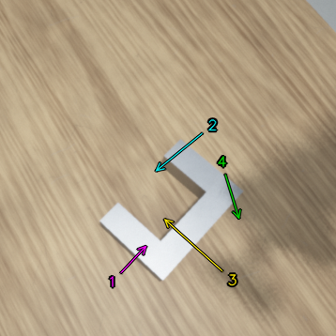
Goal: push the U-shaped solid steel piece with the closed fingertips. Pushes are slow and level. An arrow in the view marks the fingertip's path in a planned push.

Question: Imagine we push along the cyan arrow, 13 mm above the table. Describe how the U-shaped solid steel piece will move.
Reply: It slides, and turns counterclockwise by about 20° (seen from above).
